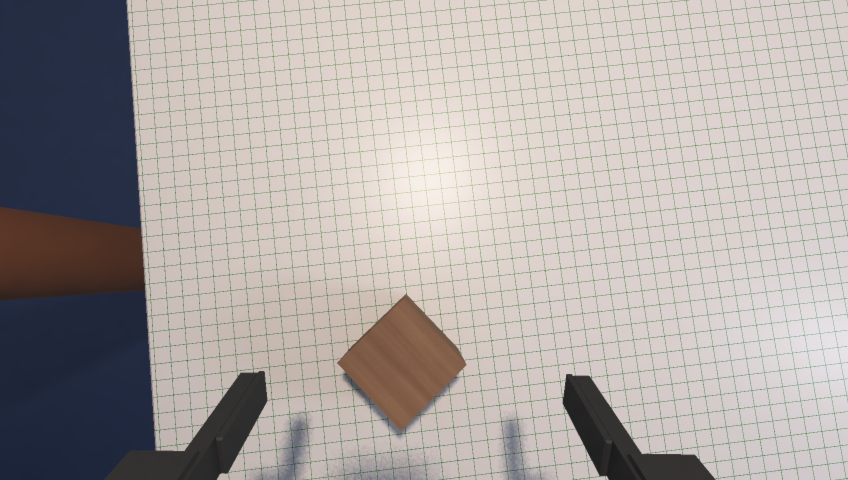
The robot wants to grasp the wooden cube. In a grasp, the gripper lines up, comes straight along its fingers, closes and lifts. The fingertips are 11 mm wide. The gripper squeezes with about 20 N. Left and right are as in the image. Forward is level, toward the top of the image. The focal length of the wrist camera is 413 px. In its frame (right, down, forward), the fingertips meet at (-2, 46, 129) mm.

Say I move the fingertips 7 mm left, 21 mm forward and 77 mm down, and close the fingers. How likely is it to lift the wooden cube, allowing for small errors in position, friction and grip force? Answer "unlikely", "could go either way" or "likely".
unlikely

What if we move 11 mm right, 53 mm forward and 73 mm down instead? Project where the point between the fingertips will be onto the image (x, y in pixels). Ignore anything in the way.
(439, 237)

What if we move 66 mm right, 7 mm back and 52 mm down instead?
(566, 370)

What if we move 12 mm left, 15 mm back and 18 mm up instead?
(370, 462)

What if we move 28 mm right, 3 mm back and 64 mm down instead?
(476, 354)
